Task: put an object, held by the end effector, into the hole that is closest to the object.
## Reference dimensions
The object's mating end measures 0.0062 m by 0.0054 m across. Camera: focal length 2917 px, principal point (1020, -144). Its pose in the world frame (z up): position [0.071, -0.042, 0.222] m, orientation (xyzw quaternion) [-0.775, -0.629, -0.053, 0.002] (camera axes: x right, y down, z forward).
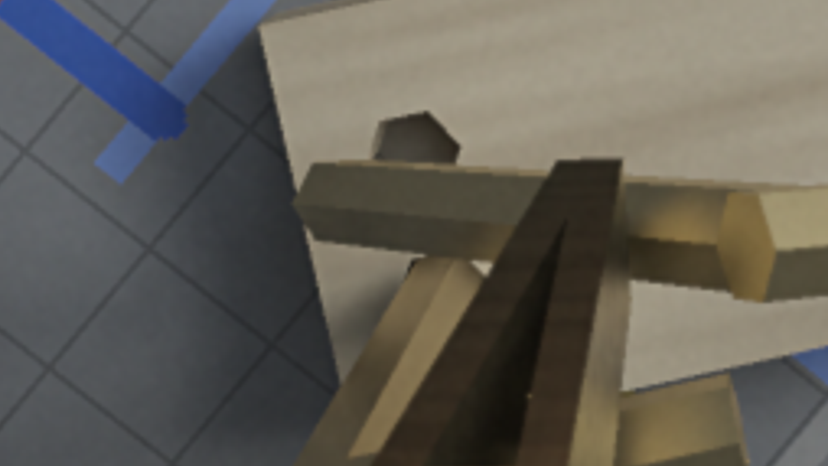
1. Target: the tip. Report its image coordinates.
(333, 199)
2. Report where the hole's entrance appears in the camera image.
(413, 157)
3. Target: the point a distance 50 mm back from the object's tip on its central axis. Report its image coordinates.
(668, 230)
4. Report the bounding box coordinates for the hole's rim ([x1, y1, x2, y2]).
[366, 111, 459, 202]
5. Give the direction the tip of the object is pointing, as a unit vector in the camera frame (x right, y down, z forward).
[-0.56, 0.06, 0.83]
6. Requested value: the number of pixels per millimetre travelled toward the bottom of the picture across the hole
13.7
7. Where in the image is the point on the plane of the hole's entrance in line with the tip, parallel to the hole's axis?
(355, 174)
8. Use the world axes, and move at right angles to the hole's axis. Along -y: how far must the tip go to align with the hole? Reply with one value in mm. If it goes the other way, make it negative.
-4.3
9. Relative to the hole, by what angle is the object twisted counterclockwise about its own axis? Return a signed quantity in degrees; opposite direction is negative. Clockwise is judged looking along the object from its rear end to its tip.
-12
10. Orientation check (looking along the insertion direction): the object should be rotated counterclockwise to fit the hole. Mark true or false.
True
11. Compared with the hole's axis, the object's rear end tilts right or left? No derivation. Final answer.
right
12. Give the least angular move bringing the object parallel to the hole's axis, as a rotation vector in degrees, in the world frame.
[30, 1, 0]
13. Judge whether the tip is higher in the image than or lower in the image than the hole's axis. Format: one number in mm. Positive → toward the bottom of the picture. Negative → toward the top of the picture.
1.2
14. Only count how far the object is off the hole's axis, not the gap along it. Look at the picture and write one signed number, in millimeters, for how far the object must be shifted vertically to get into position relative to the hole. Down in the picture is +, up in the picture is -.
-1.2 mm
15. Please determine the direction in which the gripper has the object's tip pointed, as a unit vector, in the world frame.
[0.01, -0.50, -0.86]
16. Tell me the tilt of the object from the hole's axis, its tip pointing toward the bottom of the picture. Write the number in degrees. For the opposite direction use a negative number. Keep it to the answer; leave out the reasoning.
7
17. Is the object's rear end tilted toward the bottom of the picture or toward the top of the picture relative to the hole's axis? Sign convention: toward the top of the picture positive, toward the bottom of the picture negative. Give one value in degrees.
7
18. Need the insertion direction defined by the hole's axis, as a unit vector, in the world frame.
[0.00, 0.00, -1.00]
